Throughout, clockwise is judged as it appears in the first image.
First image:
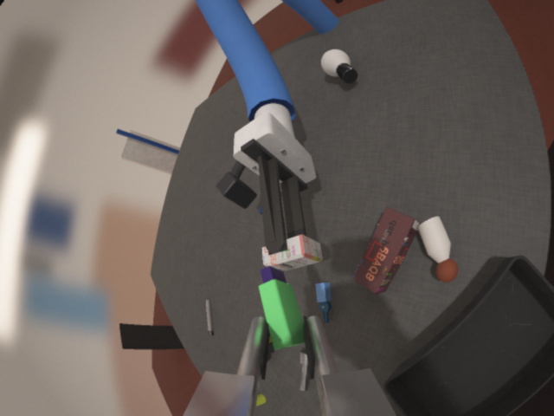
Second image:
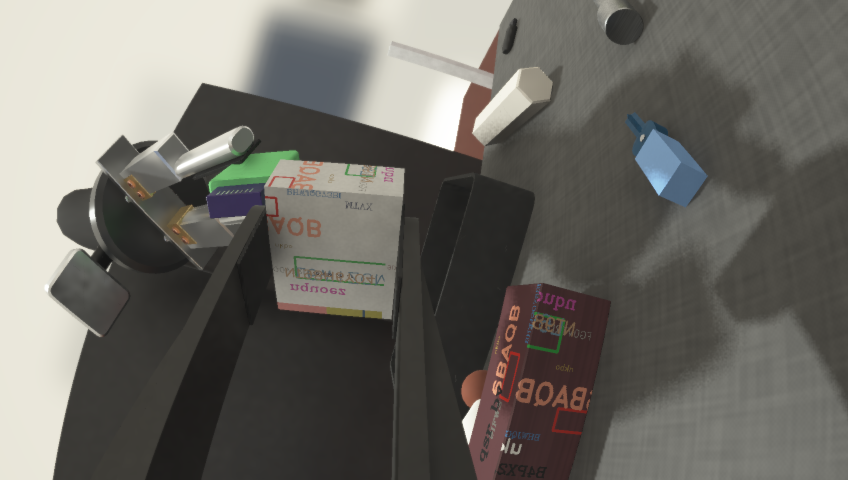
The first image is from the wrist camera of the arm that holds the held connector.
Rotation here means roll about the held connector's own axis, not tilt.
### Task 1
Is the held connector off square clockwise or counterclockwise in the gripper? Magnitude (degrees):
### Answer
29° counterclockwise
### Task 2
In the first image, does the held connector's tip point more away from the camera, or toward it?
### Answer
Away
